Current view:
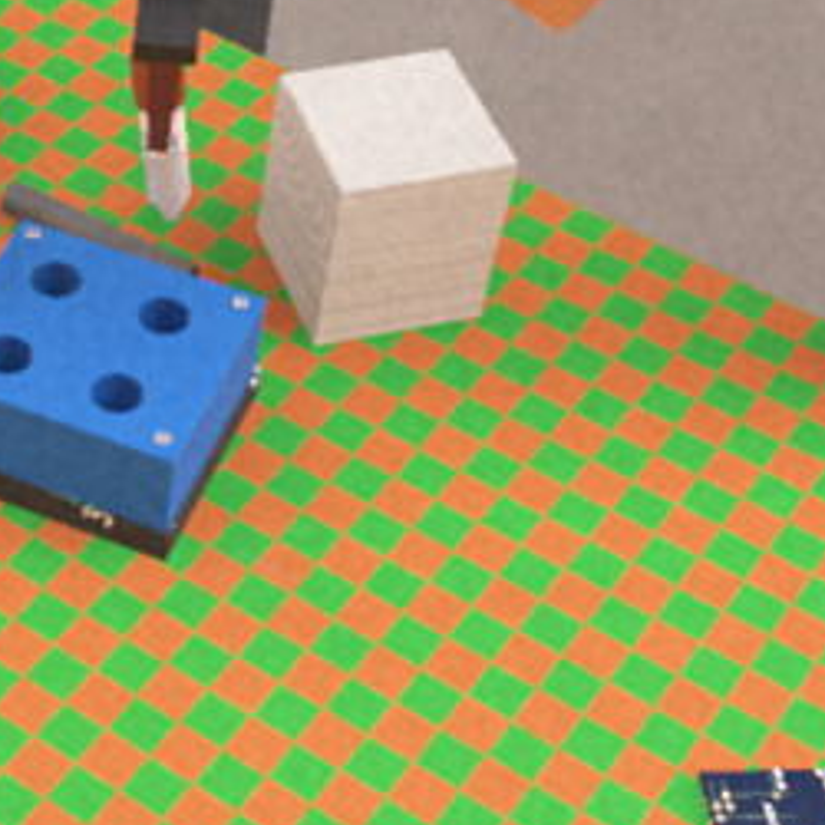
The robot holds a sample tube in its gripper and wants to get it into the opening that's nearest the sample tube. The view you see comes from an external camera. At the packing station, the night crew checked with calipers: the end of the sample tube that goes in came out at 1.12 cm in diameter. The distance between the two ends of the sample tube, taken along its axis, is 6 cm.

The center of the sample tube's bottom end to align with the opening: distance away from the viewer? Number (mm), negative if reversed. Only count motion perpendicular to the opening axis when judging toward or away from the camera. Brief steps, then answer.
Tip at [171, 216], opening at [163, 315]
Gap along the axis ≈ 36.6 mm
Pushed straight in, it lands at [161, 313]
Its miss has a component of 2.2 px away from the viewer
Scale that way ≈ 2.51 px/mm
Offset = 2.2 / 2.51 = 0.9 mm
Answer: -0.9

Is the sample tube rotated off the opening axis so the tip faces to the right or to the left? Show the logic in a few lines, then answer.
Tip at [171, 216]
20 mm back along its center line: [166, 166]
If it were straight, that would be at [177, 160]
The difference has a component of 10.1 px to the left
At about 3.83 px/mm, that's 10.1 / 3.83 = 2.6 mm
Its upper end leans asin(2.6 / 20) = 7° that way, so its tip points to the right
Answer: right

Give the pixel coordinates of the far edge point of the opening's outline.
[165, 297]

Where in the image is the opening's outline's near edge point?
[161, 334]

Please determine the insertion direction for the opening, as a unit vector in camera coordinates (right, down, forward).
[0.00, 0.67, 0.75]

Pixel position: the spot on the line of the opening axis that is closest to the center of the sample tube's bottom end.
[174, 219]
